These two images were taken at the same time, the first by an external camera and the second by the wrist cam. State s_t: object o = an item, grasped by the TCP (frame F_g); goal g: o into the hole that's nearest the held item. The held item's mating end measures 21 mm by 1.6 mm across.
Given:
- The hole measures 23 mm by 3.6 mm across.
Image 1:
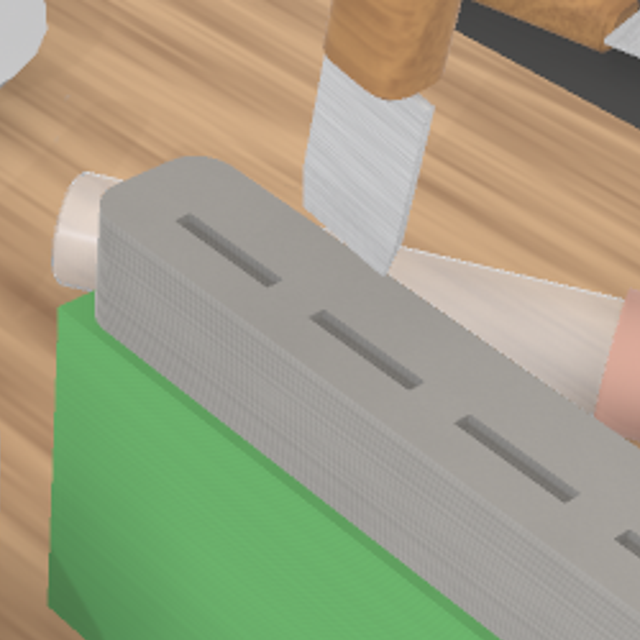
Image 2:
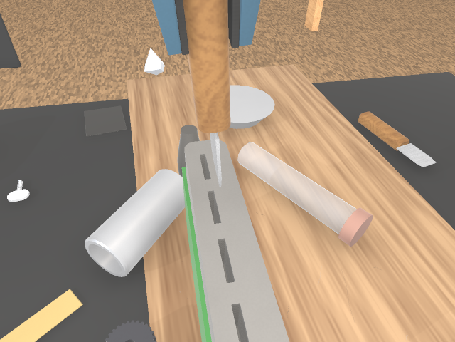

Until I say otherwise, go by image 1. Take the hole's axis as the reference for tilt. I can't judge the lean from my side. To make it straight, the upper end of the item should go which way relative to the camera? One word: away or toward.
away
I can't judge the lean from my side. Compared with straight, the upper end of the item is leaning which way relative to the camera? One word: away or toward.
toward
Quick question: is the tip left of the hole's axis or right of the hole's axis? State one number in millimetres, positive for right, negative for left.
-6
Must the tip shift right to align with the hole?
yes
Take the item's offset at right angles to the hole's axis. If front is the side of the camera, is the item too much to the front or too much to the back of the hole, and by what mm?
Too much to the back, 10 mm.
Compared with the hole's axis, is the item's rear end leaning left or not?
no
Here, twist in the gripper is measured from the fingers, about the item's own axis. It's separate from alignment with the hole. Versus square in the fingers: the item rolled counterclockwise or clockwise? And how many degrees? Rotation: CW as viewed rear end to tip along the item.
0 deg
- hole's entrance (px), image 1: (365, 349)
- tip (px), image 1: (344, 240)
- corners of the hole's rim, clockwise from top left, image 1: (307, 317), (323, 308), (425, 382), (409, 390)
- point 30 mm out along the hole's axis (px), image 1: (389, 188)
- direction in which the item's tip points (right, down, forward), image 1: [-0.07, 0.59, 0.80]
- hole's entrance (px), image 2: (213, 206)
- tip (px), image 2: (217, 173)
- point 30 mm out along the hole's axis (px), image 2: (213, 161)
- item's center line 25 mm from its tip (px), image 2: (214, 139)
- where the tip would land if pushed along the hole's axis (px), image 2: (217, 191)
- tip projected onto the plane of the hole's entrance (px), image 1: (335, 308)
